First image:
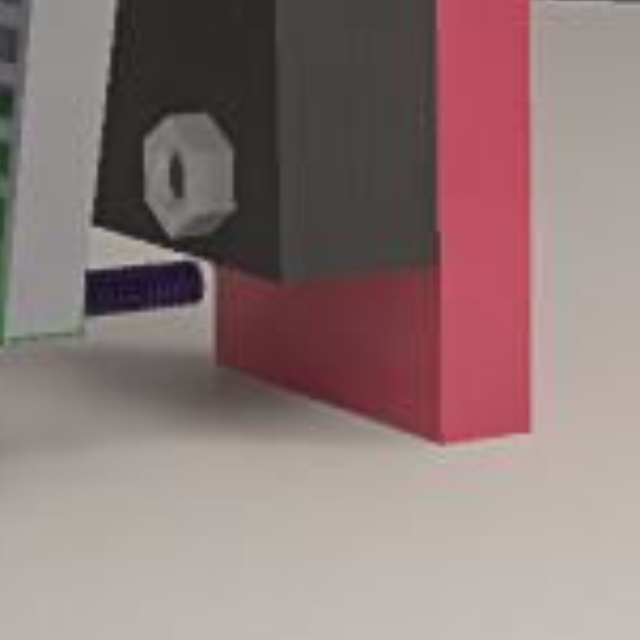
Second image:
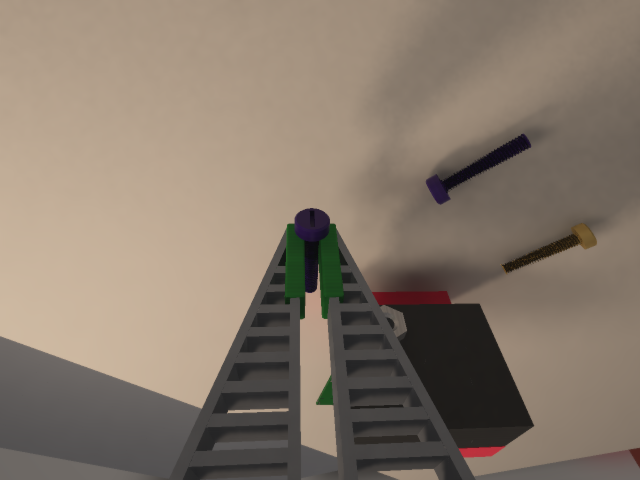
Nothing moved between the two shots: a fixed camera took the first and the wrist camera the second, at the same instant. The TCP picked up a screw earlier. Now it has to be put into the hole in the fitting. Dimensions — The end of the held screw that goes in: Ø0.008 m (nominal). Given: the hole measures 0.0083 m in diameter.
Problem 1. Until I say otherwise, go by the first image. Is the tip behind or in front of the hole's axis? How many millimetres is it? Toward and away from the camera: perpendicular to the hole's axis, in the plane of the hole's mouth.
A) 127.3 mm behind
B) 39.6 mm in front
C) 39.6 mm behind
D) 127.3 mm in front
B

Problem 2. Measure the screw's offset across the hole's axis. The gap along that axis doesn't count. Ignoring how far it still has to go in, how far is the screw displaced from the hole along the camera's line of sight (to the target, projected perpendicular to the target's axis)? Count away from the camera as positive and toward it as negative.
-39.6 mm
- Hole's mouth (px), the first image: [169, 177]
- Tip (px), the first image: [194, 282]
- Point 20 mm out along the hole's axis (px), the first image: [66, 186]
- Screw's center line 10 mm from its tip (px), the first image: [140, 288]
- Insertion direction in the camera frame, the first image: [0.83, -0.12, 0.55]
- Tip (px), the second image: [309, 287]
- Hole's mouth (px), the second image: [387, 321]
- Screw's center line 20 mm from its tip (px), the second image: [310, 261]
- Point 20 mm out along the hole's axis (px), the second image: [394, 300]
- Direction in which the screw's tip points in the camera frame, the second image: [-0.04, 0.71, 0.70]
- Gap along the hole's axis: 17.2 mm
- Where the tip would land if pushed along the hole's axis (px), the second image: [308, 306]
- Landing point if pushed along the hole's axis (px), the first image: [285, 271]
